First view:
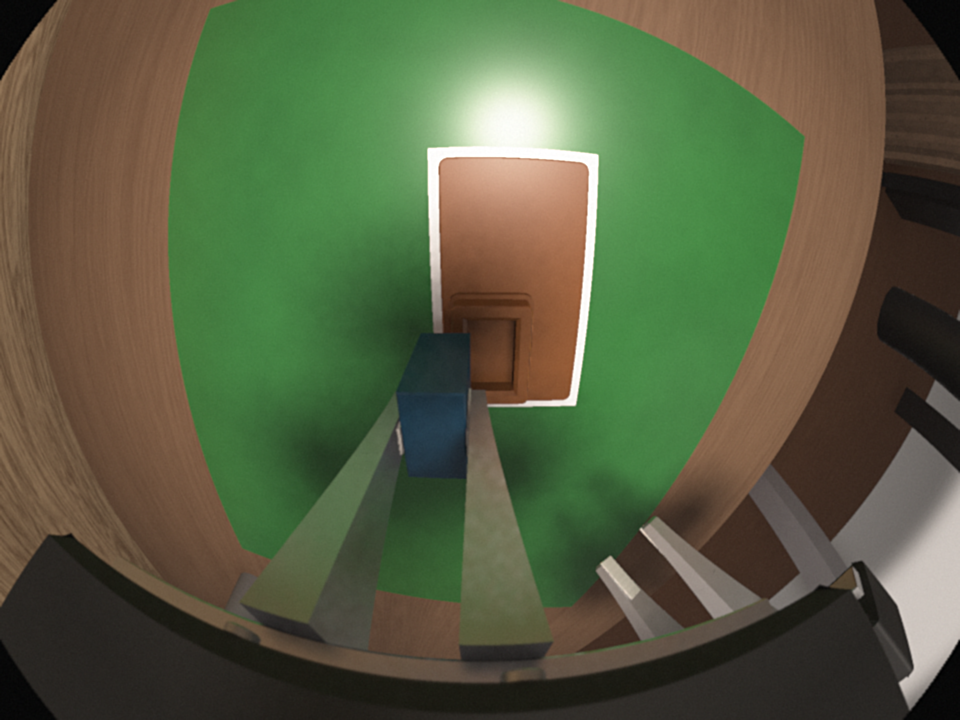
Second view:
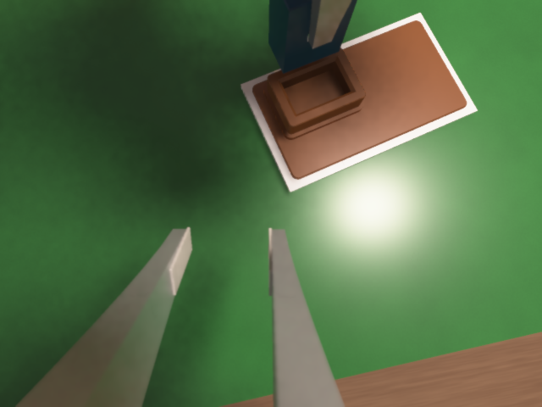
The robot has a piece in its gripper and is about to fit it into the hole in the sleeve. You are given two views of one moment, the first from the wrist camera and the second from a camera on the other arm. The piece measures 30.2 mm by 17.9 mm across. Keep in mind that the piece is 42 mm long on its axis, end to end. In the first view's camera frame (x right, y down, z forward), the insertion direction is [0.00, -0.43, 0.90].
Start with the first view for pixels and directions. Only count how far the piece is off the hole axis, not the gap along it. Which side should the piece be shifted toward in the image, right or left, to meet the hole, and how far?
Right, 17 mm

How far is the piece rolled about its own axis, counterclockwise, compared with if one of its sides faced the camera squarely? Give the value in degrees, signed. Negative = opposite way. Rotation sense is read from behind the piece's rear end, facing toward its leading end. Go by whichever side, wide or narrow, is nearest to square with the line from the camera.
12

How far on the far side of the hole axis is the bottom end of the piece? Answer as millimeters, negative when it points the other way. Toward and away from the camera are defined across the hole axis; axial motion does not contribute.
2

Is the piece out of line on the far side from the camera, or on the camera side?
On the far side from the camera, 2 mm.

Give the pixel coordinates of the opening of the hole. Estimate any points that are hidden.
(491, 358)

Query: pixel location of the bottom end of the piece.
(447, 369)

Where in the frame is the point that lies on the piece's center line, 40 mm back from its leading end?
(434, 436)

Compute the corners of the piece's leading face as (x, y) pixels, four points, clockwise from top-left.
(422, 333), (469, 333), (469, 402), (427, 402)

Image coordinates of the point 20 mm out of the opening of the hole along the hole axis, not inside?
(493, 383)

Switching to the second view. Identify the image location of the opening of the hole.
(316, 85)

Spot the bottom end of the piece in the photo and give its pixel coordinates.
(303, 48)

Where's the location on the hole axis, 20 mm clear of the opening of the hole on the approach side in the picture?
(323, 62)

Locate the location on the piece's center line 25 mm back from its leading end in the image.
(310, 10)

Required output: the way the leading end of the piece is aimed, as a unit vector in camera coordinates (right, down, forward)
[-0.01, 0.17, 0.98]

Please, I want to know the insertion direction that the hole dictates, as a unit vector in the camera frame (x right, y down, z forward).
[-0.02, 0.17, 0.98]

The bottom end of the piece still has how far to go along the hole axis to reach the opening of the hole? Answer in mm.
8 mm

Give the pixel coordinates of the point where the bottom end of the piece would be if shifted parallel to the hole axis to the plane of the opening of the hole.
(301, 58)

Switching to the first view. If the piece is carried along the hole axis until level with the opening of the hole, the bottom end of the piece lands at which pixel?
(448, 360)
